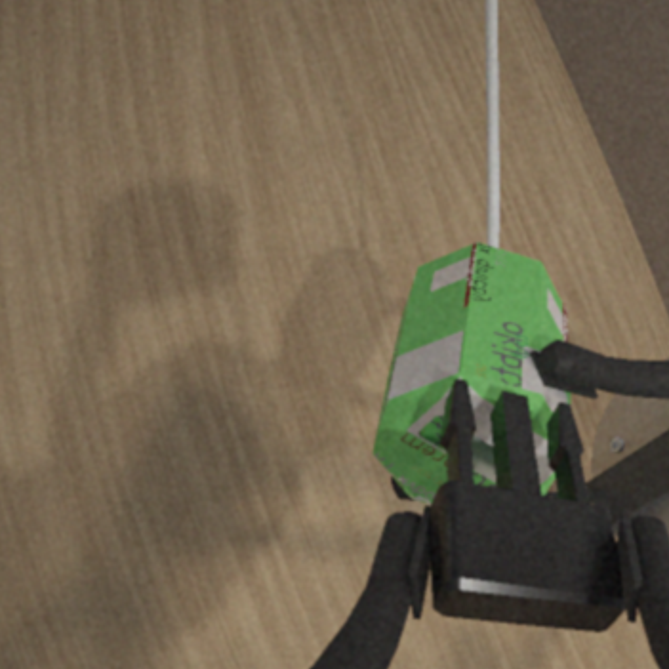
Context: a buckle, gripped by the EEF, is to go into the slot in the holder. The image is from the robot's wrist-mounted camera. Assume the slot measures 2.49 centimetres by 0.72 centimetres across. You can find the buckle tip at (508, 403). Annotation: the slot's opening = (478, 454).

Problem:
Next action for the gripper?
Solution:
Swing the buckle's rear end 6° to the left, pivoting on its leading end. Turn it 21° clockwise, as seen from its rear end. Shift the buckle 5.0 mm to the left and 16.0 mm further from the camera. Then push it straight in.
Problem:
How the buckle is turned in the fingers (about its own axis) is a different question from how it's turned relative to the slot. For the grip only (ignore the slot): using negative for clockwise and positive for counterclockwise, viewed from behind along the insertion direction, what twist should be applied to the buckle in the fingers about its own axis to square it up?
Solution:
21°
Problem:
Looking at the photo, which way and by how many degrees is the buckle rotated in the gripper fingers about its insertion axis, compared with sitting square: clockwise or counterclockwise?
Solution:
clockwise, 21°
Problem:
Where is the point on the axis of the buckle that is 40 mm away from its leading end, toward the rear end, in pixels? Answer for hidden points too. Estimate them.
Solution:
(532, 600)
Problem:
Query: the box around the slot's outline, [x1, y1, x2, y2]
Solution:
[415, 413, 538, 492]
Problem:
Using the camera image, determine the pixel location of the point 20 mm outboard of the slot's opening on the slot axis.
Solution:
(473, 538)
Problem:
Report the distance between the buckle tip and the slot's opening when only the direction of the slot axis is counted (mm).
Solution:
2.5 mm
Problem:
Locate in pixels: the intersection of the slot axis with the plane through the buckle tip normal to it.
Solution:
(477, 464)
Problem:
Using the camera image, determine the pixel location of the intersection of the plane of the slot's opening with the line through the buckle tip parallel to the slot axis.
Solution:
(508, 393)
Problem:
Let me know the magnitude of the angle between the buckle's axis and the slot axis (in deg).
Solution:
6°
